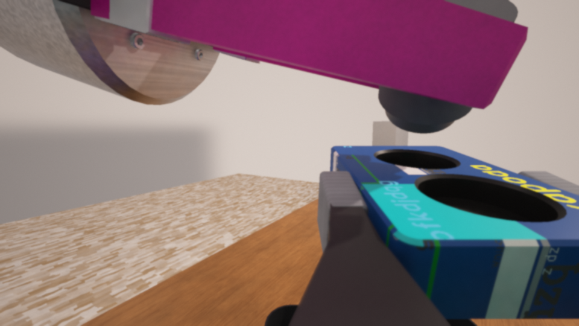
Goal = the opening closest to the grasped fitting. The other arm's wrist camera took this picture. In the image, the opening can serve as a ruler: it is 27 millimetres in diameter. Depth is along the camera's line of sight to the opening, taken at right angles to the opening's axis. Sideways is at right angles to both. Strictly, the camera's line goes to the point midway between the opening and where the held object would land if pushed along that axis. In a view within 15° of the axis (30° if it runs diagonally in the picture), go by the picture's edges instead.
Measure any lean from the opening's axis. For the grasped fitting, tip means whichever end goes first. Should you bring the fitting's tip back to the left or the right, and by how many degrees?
The right, 6°

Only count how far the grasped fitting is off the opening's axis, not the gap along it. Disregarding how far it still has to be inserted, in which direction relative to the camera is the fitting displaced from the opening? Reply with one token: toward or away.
away

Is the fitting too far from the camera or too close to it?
Too far from the camera, by 3.2 mm.

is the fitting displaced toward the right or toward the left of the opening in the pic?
toward the left

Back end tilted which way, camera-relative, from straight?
Toward the camera.

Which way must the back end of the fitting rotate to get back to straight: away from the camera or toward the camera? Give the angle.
Away from the camera, 34°
